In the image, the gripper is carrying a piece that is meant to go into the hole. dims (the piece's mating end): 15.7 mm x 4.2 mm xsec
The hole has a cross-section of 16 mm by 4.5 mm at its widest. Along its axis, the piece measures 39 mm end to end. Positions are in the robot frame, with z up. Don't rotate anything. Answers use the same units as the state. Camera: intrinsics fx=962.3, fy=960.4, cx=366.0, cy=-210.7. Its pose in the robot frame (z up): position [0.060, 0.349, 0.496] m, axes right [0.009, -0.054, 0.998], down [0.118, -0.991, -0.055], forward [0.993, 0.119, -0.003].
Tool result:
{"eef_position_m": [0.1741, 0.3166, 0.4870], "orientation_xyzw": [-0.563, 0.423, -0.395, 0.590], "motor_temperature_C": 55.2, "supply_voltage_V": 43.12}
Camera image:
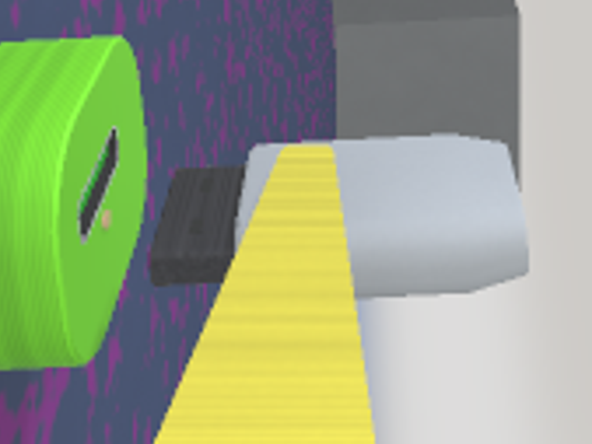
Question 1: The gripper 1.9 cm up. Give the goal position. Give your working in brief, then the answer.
Now at [0.1741, 0.3166, 0.4870]
Move by [0.0000, 0.0000, 0.0190]
x: 0.1741 + 0.0000 = 0.1741
y: 0.3166 + 0.0000 = 0.3166
z: 0.4870 + 0.0190 = 0.5060
Final answer: [0.1741, 0.3166, 0.5060]
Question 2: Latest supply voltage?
43.12 V
